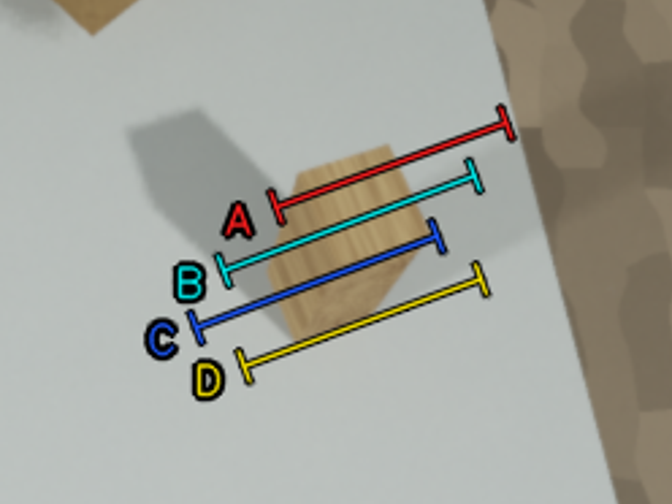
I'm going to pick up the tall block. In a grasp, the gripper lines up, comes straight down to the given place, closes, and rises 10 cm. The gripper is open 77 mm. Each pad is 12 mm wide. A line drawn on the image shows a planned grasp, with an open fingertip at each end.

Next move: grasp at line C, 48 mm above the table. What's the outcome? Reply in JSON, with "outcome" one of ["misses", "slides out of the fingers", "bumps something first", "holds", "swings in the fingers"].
{"outcome": "holds"}
